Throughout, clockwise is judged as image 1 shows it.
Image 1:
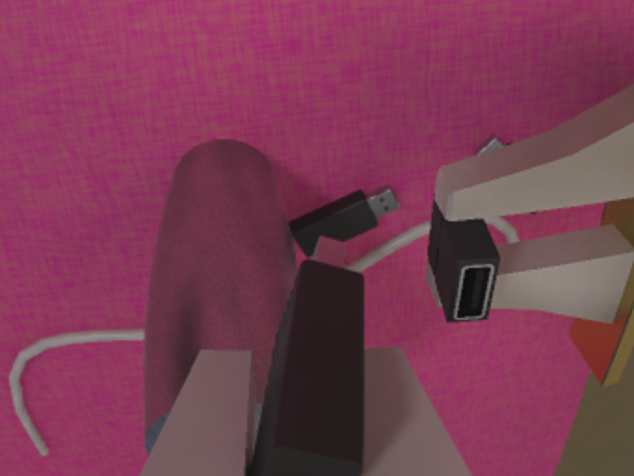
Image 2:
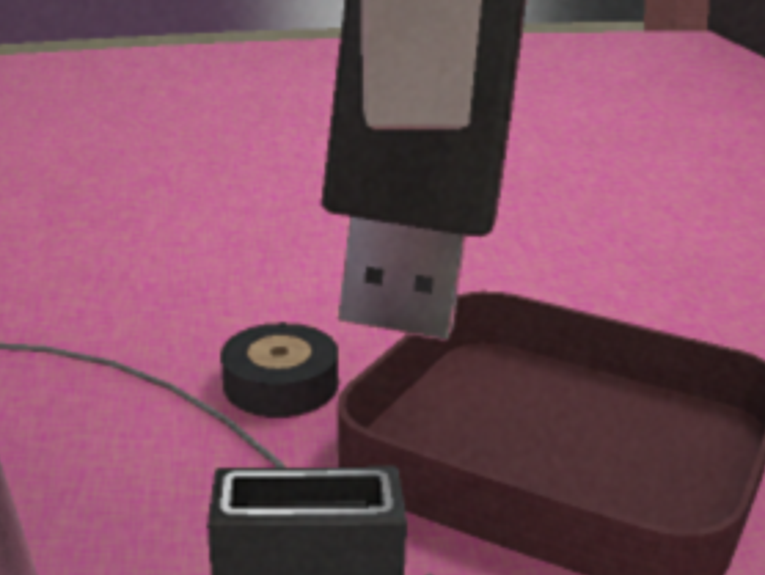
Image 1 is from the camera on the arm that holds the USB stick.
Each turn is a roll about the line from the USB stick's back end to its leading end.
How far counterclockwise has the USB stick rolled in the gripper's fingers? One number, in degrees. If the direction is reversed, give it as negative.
-16
